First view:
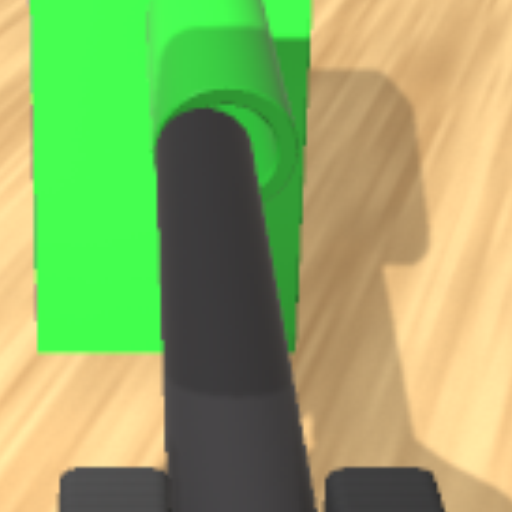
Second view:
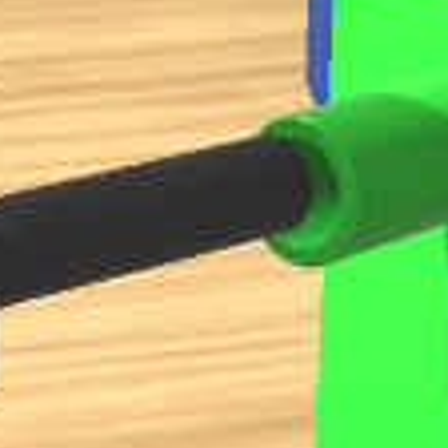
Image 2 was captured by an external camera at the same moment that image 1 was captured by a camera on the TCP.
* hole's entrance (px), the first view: [225, 152]
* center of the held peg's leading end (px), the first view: [203, 152]
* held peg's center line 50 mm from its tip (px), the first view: [230, 409]
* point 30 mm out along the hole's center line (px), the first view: [246, 292]
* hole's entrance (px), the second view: [298, 192]
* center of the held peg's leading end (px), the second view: [274, 184]
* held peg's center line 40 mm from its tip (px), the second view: [59, 237]
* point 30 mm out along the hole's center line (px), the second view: [142, 241]
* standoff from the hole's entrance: 1.3 mm
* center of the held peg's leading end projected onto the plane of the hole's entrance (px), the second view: [280, 182]
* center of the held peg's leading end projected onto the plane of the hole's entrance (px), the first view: [203, 147]
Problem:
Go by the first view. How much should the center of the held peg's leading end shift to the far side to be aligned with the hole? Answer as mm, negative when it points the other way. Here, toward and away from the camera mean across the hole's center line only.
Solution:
1.2
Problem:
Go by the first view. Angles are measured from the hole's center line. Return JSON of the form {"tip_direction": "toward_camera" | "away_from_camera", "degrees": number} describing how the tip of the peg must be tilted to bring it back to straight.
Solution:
{"tip_direction": "toward_camera", "degrees": 2}
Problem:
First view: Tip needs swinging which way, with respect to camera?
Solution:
Toward the camera.
